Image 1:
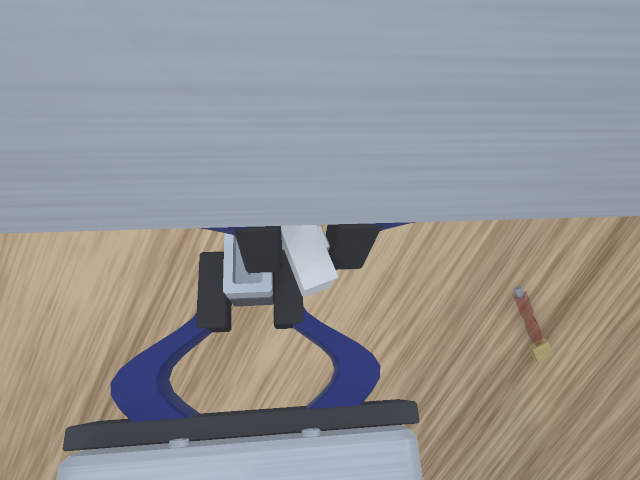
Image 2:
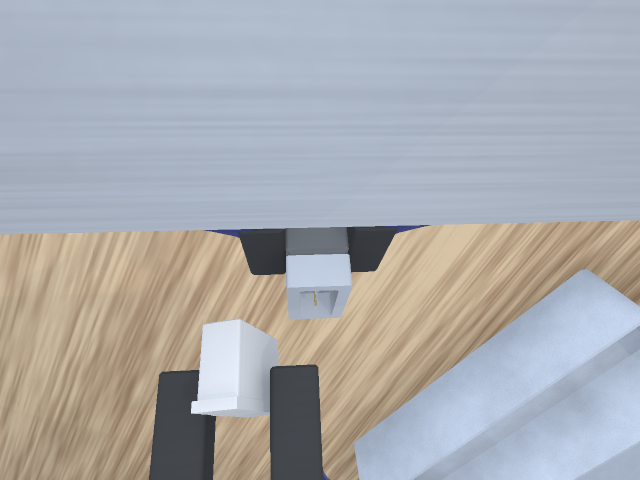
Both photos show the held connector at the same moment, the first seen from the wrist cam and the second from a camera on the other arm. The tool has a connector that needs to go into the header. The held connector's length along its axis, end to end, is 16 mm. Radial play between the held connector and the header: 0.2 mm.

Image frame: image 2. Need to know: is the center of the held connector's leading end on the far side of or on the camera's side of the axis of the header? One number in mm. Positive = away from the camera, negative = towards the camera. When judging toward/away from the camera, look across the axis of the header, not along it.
-5.6
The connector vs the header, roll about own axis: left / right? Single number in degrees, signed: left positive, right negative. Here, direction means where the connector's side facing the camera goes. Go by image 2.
19
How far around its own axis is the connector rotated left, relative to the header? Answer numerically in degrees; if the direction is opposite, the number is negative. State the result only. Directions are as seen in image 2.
19
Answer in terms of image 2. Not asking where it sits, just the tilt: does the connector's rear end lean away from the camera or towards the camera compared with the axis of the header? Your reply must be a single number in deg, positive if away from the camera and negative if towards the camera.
-2
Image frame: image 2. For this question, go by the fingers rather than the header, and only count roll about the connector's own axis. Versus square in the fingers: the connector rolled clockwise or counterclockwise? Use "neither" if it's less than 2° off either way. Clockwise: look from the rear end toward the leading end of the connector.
counterclockwise
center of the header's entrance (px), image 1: (247, 250)
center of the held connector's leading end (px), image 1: (303, 259)
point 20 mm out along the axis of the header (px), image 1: (239, 226)
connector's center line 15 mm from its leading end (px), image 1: (304, 244)
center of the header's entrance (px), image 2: (317, 304)
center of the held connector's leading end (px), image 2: (243, 332)
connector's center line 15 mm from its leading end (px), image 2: (242, 405)
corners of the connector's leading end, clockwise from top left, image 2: (201, 323), (240, 317), (279, 339), (247, 344)
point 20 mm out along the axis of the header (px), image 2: (321, 390)
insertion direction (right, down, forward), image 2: [-0.05, -0.90, 0.44]
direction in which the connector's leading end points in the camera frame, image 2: [-0.07, -0.88, 0.47]
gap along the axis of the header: 7.6 mm
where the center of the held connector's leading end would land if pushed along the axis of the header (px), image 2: (245, 299)
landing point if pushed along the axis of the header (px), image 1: (302, 266)
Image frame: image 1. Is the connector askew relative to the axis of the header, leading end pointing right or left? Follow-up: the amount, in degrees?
right, 1°
